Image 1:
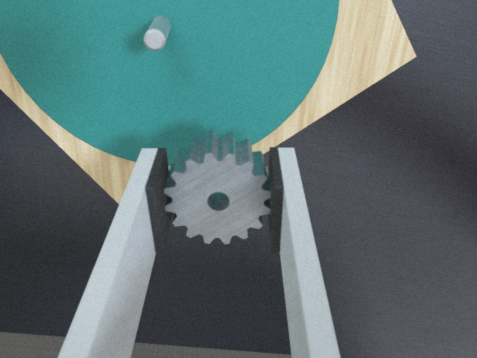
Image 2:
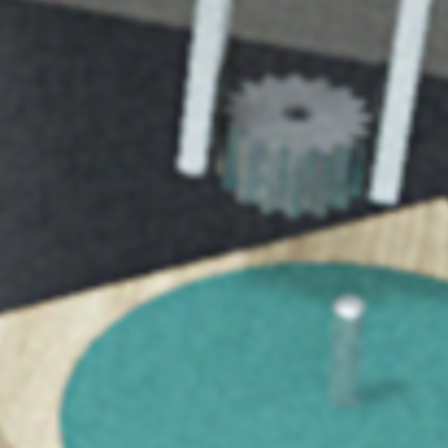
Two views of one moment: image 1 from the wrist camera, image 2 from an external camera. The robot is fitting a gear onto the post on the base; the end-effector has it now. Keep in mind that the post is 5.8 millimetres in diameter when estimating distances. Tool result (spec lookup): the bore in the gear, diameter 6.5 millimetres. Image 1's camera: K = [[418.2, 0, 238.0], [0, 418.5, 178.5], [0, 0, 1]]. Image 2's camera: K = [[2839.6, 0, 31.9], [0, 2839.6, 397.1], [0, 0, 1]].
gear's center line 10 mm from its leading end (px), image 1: (218, 191)
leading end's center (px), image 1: (219, 175)
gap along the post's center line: 2.4 mm
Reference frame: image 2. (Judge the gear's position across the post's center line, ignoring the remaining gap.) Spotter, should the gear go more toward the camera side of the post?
Yes
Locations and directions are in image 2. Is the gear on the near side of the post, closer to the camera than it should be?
No
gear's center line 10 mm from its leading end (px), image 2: (295, 135)
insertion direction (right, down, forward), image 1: [-0.08, -0.49, 0.87]
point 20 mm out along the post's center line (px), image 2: (354, 219)
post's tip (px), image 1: (154, 40)
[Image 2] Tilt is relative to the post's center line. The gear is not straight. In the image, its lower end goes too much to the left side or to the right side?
left
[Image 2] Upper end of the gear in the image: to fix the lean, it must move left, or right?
left
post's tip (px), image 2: (349, 303)
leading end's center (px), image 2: (291, 175)
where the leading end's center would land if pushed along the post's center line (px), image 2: (290, 185)
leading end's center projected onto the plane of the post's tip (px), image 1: (219, 172)
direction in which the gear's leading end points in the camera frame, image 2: [-0.03, 0.79, 0.61]
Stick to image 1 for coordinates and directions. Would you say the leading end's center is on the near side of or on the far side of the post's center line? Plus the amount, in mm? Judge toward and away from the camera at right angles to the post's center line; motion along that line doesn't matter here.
39.2 mm to the far side
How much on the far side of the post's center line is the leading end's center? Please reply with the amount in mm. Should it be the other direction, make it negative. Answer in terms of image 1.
39.2
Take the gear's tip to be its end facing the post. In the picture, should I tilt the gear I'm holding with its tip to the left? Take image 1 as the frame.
Yes
